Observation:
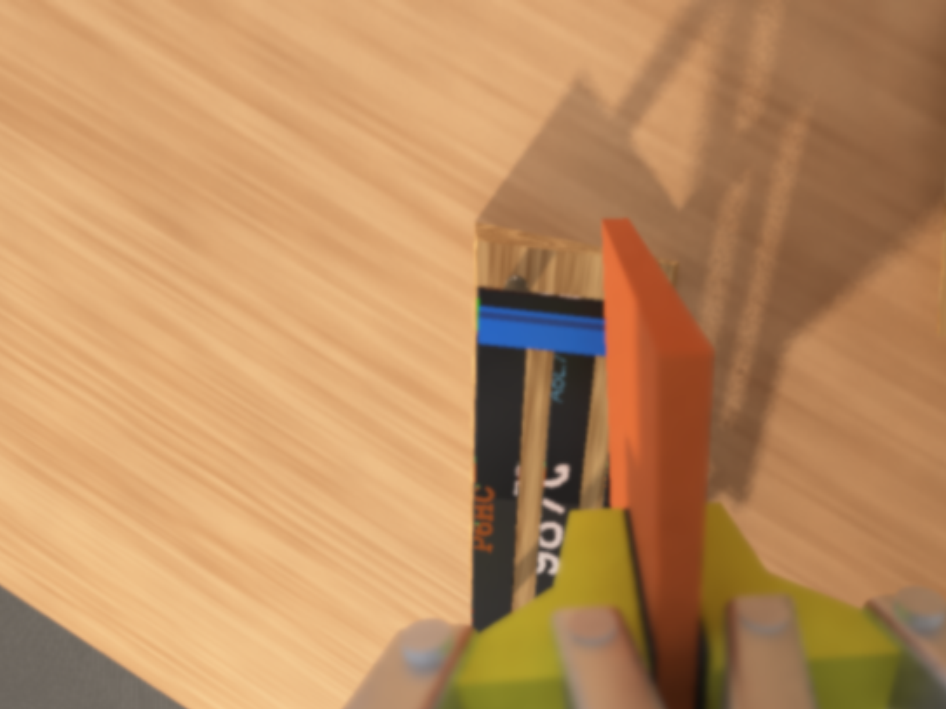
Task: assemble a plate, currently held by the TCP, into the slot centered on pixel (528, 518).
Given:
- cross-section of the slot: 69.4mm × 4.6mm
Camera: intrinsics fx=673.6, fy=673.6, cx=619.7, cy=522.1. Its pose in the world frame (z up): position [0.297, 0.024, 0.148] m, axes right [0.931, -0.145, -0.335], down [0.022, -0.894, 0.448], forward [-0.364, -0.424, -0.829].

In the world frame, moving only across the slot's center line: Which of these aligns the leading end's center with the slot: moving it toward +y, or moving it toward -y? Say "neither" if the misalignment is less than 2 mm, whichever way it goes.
-y

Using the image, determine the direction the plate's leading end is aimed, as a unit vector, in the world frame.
[-0.40, 0.12, -0.91]

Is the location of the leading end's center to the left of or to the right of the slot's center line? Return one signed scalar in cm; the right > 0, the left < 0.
1.83

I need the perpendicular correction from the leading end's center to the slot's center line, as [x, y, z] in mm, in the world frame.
[-20.3, -18.6, 6.4]

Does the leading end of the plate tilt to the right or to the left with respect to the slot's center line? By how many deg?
0°

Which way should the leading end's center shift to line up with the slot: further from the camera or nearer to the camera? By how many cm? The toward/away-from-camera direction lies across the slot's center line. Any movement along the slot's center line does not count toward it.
Further, 2.15 cm

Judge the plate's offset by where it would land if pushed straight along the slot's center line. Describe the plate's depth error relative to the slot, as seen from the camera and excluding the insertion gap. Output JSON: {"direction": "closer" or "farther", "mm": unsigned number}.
{"direction": "closer", "mm": 21.5}

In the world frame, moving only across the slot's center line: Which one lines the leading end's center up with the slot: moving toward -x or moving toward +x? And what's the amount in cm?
-x, 2.03 cm

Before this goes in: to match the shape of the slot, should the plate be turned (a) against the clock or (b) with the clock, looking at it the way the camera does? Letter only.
b

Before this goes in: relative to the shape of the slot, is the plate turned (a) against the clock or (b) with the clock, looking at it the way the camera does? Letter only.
a

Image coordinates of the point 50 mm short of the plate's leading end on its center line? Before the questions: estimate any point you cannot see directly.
(653,580)

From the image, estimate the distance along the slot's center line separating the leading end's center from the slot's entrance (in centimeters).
0.14 cm

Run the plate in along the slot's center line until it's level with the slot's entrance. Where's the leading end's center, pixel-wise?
(618,416)
